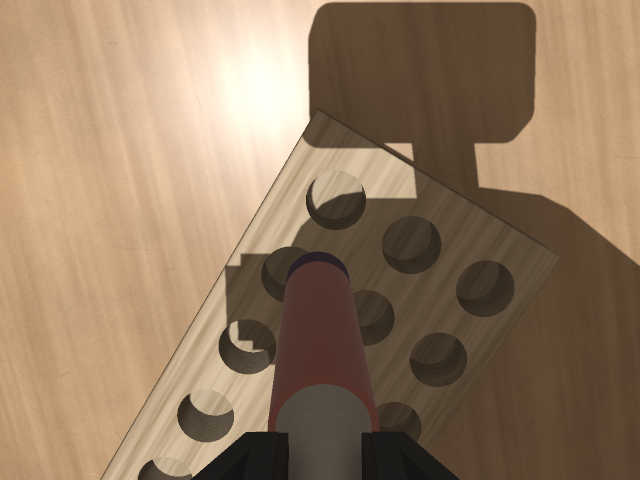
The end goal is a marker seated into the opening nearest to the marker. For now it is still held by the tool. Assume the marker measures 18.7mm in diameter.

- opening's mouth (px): (290, 275)
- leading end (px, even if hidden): (317, 281)
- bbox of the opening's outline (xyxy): [261, 246, 320, 303]
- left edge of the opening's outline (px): (261, 275)
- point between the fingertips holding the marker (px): (325, 455)
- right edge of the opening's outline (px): (320, 275)
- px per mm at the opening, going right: 3.1

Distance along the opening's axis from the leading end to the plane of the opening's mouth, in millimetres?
Hard to tell from nearly end-on: roughly 0 to 26 mm. A side view would settle it.
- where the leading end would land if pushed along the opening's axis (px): (317, 264)

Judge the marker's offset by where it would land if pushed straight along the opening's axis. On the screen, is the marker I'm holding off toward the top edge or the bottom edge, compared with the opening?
top

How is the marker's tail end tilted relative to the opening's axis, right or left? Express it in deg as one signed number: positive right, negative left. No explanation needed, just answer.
1

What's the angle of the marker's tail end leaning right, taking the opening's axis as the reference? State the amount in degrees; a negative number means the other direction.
1

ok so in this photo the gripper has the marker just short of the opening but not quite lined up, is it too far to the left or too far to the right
too far to the right
